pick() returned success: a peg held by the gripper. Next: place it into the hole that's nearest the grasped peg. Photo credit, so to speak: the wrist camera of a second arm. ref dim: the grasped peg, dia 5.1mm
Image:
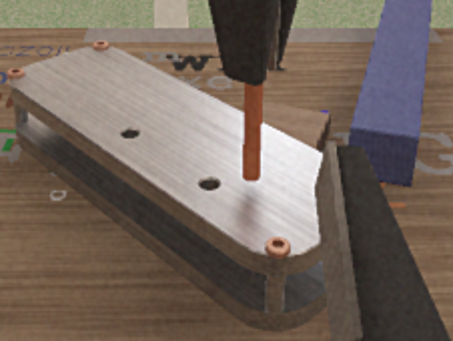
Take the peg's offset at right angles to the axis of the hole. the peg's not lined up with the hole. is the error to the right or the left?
to the right
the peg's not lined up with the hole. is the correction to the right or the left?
to the left
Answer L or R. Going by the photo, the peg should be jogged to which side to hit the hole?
L
